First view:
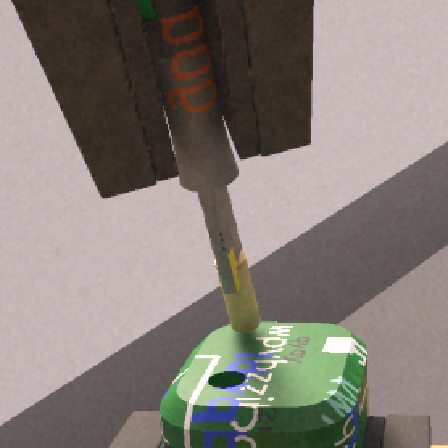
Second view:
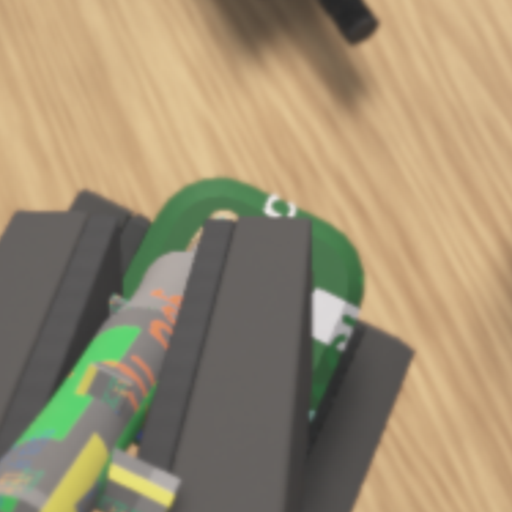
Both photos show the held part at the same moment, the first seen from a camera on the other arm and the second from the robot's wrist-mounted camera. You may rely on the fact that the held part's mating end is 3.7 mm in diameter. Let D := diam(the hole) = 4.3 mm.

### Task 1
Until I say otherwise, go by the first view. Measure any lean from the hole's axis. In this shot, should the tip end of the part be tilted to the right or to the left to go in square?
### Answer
It should be tilted to the left.

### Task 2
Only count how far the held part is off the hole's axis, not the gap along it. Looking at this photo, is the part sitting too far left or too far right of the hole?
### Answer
It's sitting too far right.

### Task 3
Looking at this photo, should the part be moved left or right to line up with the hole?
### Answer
It should be moved left.
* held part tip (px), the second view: [224, 229]
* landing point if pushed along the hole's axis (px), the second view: [224, 230]
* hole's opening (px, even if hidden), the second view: [167, 360]
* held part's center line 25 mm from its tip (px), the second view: [176, 300]
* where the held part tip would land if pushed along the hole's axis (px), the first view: [246, 332]
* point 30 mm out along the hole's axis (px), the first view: [212, 125]
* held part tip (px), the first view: [246, 324]
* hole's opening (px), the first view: [227, 379]

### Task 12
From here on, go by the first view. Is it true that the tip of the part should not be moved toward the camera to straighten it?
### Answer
No

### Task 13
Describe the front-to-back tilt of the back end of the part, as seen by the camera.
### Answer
Leaning toward the camera
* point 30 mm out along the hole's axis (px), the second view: [173, 383]

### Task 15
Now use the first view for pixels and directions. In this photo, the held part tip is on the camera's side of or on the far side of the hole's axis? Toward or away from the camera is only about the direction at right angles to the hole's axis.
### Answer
far side

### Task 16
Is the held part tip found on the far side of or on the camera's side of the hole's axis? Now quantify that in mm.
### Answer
13 mm to the far side

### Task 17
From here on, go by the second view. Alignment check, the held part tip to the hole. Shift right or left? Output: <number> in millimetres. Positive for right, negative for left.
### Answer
-5

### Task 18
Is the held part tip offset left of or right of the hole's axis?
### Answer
right
